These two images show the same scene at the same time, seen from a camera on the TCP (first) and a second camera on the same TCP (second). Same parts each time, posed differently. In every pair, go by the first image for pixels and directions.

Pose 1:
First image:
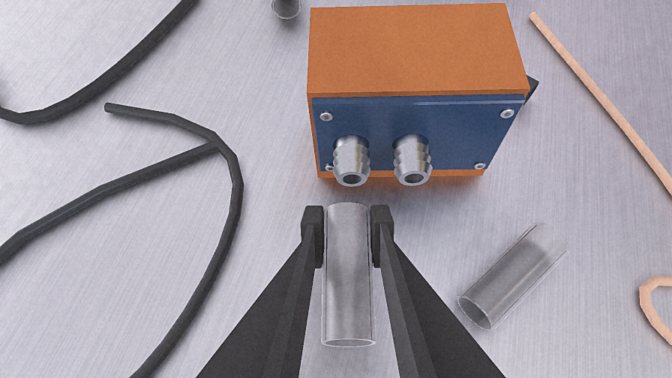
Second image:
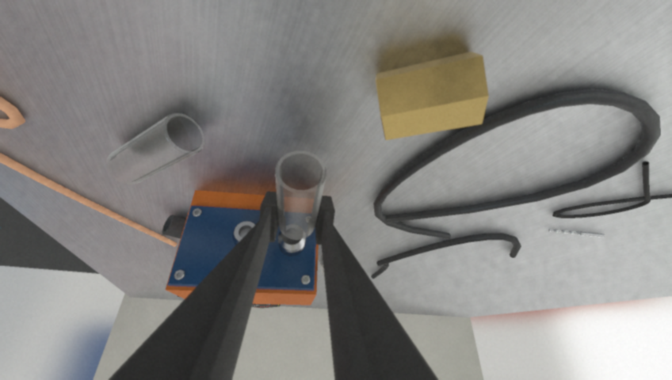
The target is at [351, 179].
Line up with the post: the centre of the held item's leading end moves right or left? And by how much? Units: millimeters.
2.3 mm right
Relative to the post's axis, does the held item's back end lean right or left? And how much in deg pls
0°
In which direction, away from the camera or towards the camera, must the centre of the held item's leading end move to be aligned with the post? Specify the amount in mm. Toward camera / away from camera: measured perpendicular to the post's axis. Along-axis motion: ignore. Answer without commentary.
1.3 mm towards
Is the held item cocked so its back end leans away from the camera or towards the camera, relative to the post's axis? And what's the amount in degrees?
0°
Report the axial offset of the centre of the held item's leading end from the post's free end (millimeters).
14.9

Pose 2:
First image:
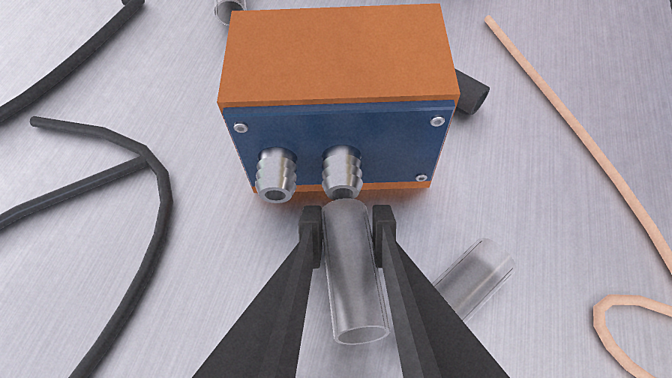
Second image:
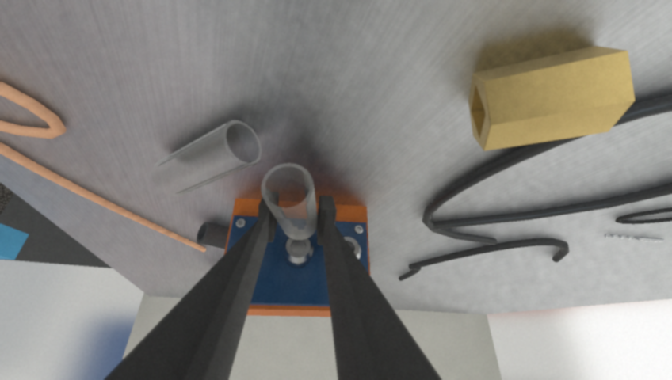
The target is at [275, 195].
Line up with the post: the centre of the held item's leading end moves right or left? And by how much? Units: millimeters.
27.2 mm left
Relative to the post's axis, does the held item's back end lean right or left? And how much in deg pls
5° right
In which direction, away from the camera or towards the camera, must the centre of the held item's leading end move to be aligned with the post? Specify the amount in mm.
10.1 mm towards
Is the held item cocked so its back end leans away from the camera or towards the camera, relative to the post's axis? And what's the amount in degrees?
7° towards
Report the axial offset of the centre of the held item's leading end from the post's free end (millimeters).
1.6
